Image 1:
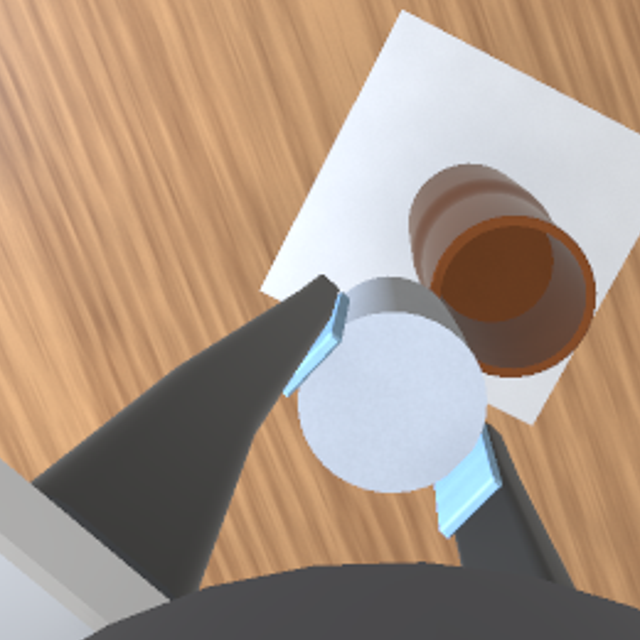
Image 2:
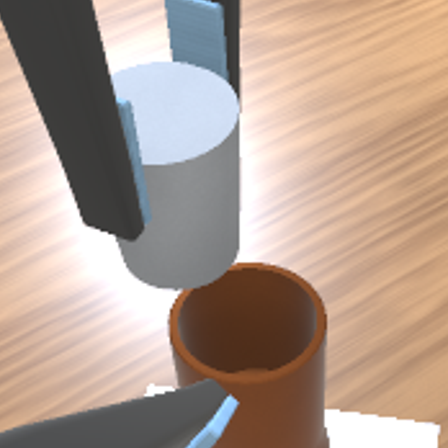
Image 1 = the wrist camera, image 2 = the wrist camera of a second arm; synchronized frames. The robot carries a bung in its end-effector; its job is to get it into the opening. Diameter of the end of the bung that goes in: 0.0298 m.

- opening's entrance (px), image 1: [513, 297]
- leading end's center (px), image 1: [389, 339]
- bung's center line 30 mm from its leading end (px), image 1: [391, 387]
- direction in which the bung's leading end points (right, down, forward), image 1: [-0.02, -0.15, 0.99]
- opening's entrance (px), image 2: [247, 319]
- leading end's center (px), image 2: [180, 245]
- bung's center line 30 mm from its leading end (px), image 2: [164, 144]
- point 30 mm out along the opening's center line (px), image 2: [240, 219]
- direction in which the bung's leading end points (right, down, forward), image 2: [-0.02, 0.59, 0.81]
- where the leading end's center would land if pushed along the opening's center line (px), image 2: [180, 246]
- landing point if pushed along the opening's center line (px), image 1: [389, 339]
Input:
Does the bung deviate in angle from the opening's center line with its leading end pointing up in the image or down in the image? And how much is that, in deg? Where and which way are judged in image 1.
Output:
0°
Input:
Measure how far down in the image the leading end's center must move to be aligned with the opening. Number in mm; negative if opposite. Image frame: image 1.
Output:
-9
